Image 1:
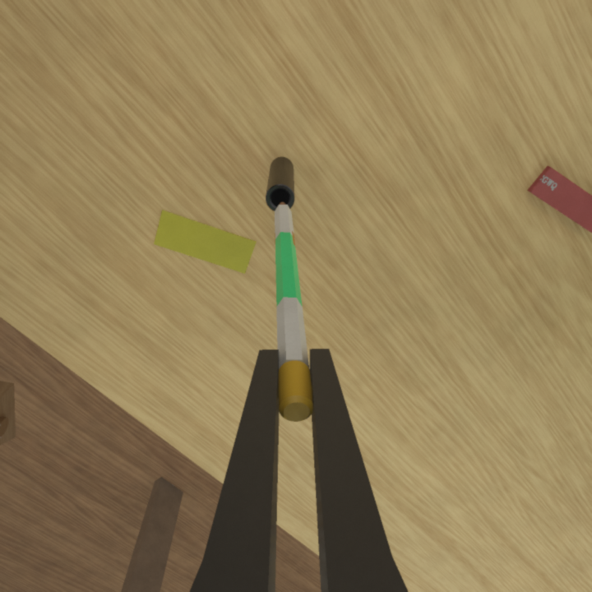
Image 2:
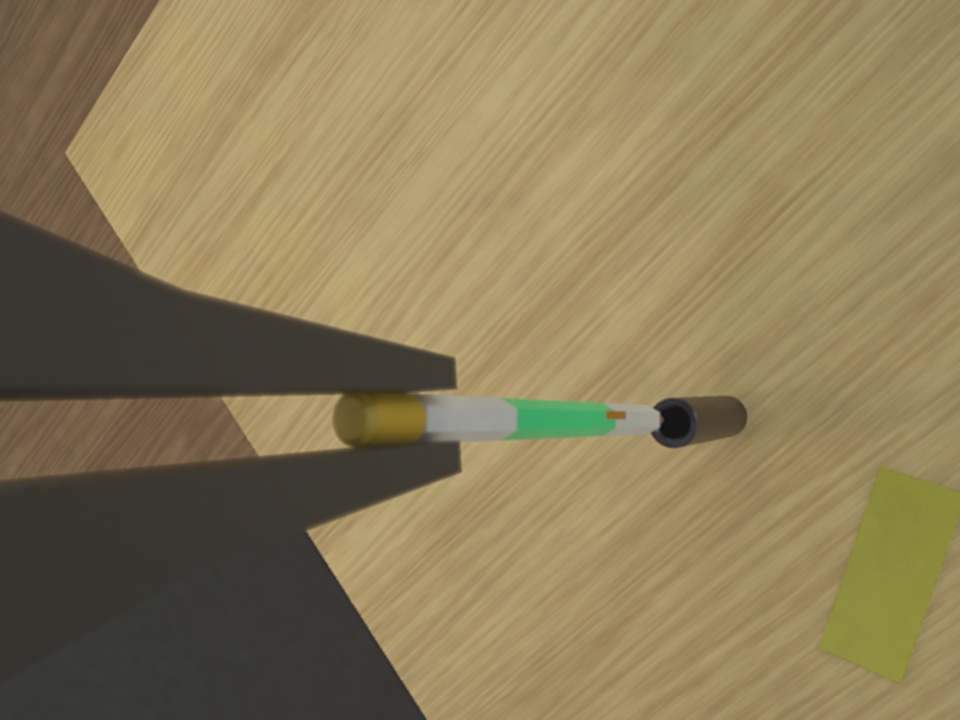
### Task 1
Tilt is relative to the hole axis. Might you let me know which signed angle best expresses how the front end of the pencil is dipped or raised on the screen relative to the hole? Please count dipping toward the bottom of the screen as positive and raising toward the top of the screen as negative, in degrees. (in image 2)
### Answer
+2°
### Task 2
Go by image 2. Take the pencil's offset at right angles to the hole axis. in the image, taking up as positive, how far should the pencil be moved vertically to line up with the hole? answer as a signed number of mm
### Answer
-1.2 mm
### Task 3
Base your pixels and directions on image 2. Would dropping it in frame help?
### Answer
Yes
